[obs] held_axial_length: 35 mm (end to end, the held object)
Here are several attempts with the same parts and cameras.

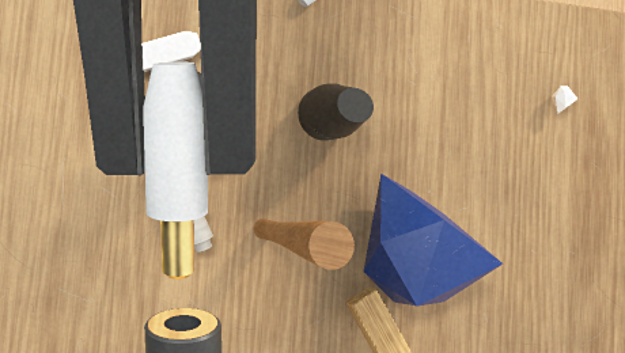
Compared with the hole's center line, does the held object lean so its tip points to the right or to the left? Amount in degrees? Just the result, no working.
1° left
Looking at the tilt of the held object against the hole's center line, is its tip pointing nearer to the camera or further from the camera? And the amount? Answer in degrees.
2° further
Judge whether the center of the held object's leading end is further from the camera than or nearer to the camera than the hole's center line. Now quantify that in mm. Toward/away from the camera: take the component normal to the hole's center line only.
2.2 mm further

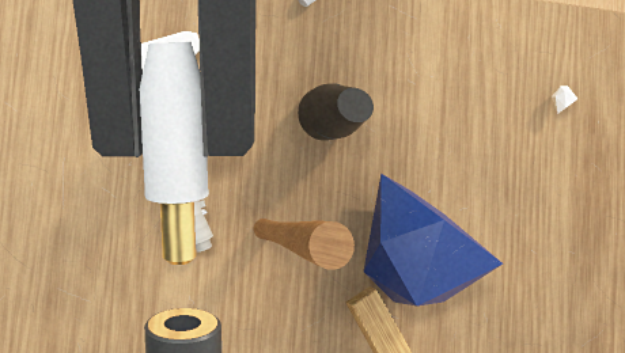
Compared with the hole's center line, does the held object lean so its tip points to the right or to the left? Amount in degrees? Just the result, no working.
0°
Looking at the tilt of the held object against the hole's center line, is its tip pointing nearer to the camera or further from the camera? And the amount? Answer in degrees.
0°
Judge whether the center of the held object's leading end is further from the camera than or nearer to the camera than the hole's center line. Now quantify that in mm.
0.3 mm nearer

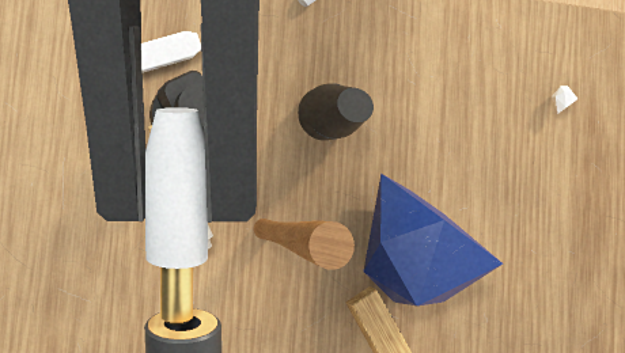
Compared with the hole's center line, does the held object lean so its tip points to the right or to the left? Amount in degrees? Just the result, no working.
2° left
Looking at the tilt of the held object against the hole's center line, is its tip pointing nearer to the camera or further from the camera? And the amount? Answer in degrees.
1° further
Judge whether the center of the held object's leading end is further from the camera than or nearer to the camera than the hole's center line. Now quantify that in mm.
0.8 mm further

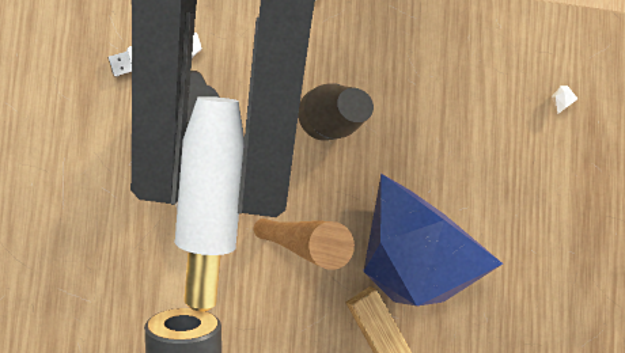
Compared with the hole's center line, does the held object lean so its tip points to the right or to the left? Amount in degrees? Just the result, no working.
7° left
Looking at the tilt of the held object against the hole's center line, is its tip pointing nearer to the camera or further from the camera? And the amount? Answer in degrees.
0°
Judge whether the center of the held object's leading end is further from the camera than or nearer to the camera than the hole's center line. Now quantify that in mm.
2.4 mm further

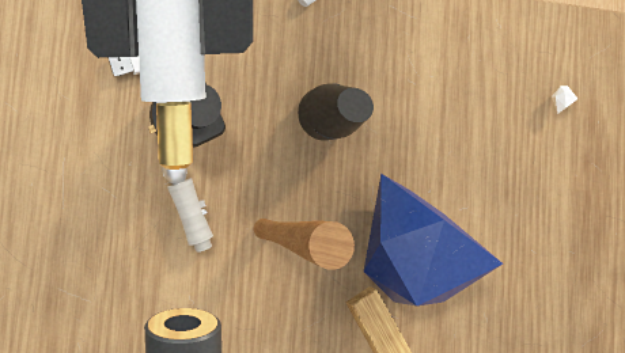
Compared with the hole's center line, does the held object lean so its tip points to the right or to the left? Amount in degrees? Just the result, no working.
0°
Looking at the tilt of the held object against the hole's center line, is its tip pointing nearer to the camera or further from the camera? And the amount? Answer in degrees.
0°
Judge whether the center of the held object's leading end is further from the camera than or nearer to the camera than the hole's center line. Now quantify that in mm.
0.0 mm

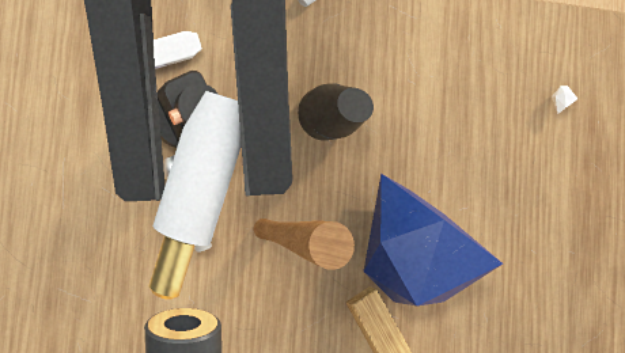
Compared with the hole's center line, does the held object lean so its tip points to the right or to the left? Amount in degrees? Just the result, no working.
20° left
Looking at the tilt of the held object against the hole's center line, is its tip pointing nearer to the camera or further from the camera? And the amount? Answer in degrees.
3° nearer
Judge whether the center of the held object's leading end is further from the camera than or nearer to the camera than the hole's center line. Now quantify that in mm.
3.7 mm further

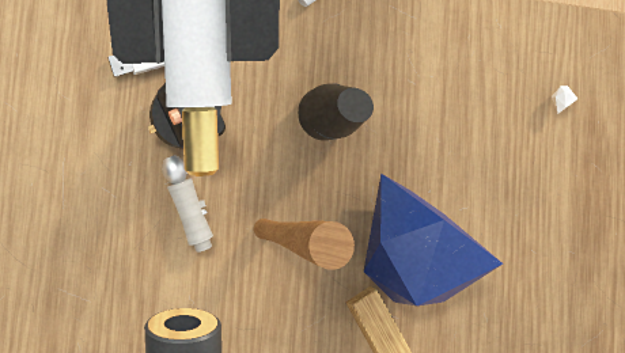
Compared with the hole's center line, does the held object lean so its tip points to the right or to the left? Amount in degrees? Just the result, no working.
0°
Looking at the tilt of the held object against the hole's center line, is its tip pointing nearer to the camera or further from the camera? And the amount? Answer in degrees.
3° nearer
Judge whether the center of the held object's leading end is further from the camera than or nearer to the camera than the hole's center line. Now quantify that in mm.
0.9 mm nearer
